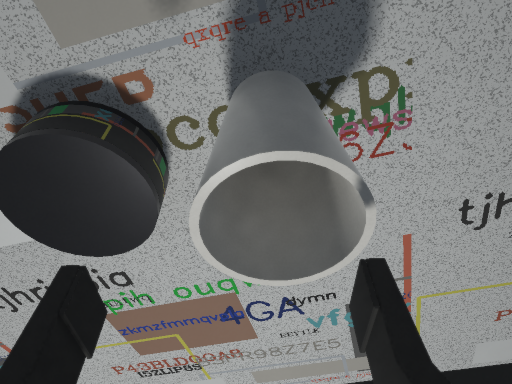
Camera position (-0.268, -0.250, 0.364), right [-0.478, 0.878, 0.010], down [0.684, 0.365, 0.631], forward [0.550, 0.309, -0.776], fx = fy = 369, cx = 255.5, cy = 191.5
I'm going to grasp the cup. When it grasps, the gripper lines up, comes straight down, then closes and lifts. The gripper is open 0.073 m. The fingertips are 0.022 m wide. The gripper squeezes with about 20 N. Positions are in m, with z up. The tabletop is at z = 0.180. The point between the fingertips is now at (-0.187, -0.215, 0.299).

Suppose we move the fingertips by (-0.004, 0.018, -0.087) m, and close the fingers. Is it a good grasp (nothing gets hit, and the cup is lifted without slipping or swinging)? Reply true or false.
true

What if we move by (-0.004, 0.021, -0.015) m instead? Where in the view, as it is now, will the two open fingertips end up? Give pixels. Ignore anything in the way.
(181, 262) and (403, 257)
